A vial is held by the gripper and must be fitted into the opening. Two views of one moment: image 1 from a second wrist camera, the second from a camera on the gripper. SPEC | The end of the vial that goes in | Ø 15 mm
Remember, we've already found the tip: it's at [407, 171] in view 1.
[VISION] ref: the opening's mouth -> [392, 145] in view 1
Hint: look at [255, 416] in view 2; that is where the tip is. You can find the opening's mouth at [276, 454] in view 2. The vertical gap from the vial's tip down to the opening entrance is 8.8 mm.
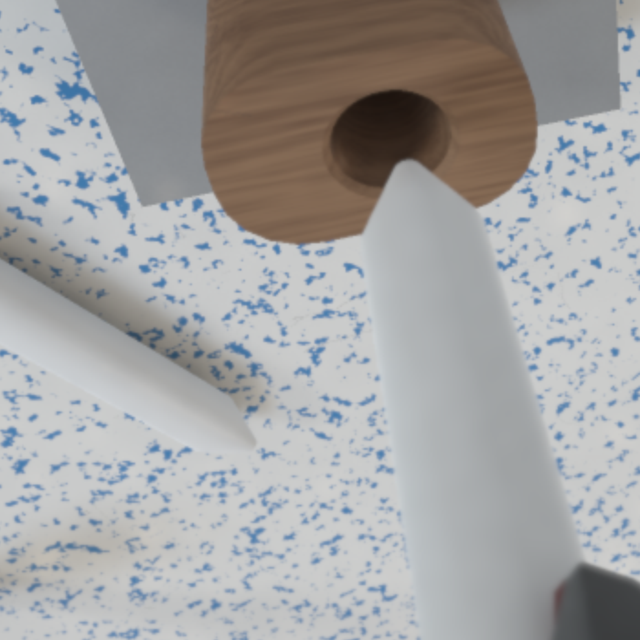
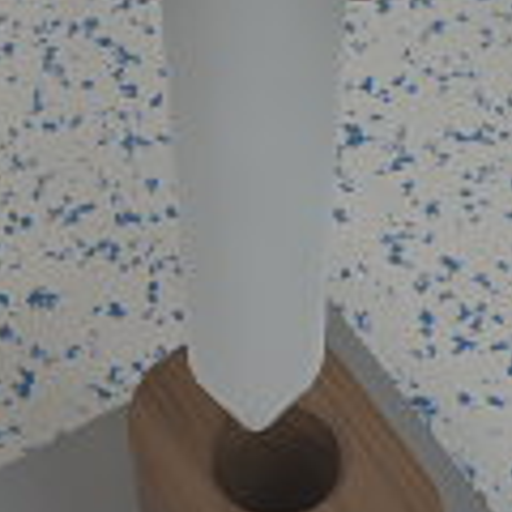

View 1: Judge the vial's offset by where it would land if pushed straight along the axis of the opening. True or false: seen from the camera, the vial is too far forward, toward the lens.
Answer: True
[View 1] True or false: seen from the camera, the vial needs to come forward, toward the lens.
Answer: False
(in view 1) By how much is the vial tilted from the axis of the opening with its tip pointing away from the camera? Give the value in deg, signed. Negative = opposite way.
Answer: 0
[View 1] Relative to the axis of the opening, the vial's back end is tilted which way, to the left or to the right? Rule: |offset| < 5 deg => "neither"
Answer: neither
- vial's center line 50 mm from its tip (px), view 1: [485, 512]
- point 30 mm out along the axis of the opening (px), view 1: [422, 304]
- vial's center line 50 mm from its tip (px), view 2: [254, 109]
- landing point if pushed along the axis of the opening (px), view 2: [255, 454]
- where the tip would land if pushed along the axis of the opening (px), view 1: [399, 131]
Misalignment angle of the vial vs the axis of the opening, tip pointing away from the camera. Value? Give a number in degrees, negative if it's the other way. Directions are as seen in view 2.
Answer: -1
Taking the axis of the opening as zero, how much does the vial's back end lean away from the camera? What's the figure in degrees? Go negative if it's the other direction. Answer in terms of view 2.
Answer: +1
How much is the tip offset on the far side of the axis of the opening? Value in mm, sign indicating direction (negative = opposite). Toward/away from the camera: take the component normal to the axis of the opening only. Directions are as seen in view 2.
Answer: 0.0
